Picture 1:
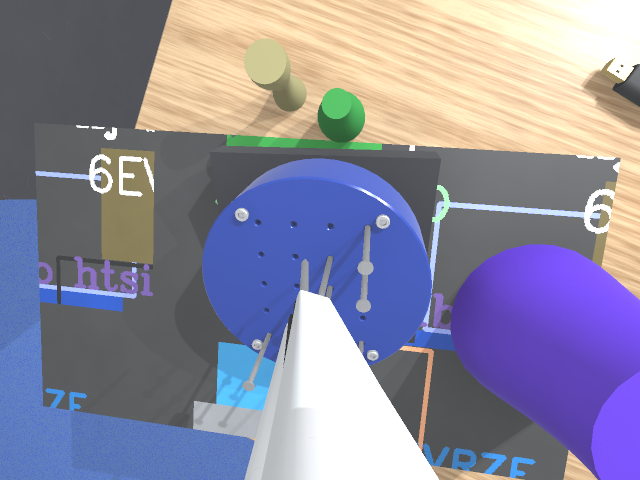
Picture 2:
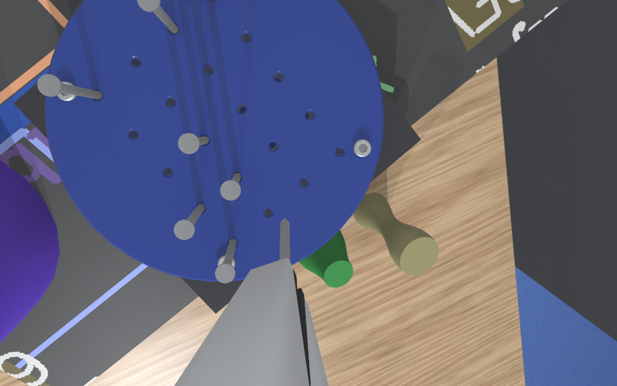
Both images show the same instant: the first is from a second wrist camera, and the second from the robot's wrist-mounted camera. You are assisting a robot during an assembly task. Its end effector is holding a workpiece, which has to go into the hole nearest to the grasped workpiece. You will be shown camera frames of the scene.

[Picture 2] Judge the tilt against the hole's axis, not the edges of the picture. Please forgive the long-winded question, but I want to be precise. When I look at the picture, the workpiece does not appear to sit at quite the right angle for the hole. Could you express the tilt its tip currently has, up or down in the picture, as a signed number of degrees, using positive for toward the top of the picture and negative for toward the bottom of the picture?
+12°
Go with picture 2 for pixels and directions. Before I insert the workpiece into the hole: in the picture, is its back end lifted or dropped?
Dropped
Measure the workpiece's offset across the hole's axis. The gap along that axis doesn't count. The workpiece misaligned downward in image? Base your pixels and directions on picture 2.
No
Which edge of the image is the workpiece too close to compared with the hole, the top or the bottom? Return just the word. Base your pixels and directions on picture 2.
top
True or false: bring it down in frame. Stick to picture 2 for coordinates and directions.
True
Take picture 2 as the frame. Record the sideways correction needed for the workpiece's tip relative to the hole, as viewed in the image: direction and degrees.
Left, 3°
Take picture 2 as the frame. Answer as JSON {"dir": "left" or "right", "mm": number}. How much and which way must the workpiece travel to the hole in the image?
{"dir": "left", "mm": 5}
